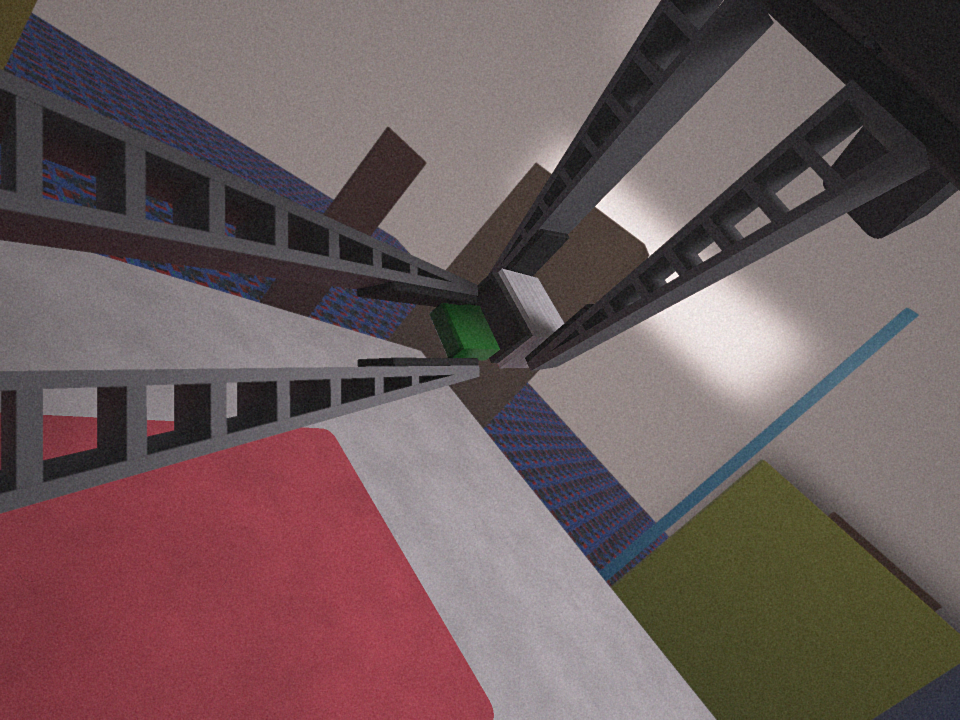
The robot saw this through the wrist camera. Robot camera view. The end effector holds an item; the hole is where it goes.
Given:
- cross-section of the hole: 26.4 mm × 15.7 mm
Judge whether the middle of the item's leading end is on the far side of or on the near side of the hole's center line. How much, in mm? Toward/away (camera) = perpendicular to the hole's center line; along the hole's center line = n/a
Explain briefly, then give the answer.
Leading end at (484, 333), hole at (491, 317)
Gap along the axis ≈ 10.6 mm
Pushed straight in, it lands at (501, 334)
Its miss has a component of 11.5 px to the near side
Scale that way ≈ 2.06 px/mm
Offset = 11.5 / 2.06 = 5.6 mm
Answer: 5.6 mm to the near side

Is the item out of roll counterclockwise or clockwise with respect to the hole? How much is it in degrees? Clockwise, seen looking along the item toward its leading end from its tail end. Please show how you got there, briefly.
Across its leading end, its midline runs from (475, 314) to (493, 352)
Matched to the hole, that would run from (474, 314) to (493, 352)
So it's rolled about 2° clockwise
Answer: 2° clockwise

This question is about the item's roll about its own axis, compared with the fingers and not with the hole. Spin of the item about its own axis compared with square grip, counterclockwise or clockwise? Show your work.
Across its leading end, its midline runs from (475, 314) to (493, 352)
Square in the fingers, that would run from (483, 310) to (484, 356)
So it's rolled about 29° counterclockwise
Answer: Counterclockwise

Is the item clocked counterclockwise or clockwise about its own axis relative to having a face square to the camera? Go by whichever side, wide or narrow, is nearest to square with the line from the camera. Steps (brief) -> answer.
Across its leading end, its midline runs from (475, 314) to (493, 352)
Square to the camera, that would run from (485, 310) to (482, 356)
So it's rolled about 36° counterclockwise
Answer: Counterclockwise

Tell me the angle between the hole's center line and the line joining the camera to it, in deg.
38

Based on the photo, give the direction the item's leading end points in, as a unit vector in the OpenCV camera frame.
[0.63, 0.00, 0.77]

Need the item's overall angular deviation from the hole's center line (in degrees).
0
